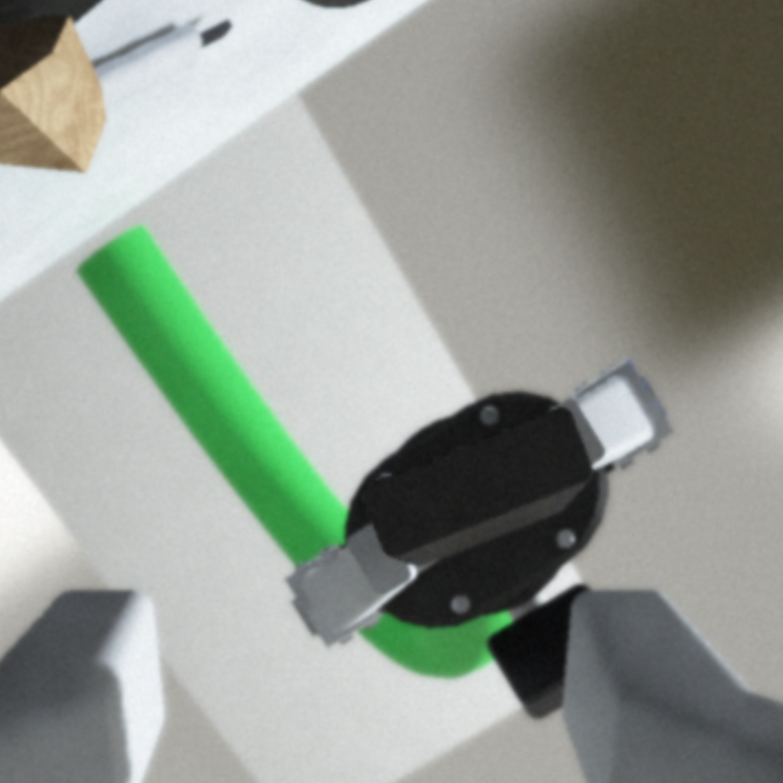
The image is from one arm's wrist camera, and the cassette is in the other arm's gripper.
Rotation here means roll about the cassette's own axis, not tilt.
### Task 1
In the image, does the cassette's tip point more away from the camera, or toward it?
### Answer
Toward
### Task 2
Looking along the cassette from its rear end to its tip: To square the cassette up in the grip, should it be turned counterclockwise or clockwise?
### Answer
Clockwise
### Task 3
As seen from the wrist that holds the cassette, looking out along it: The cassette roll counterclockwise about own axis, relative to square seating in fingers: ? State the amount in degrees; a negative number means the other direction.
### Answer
10.7
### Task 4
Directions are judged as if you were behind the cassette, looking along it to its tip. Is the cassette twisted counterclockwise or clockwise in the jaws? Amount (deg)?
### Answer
Counterclockwise, 10.7°
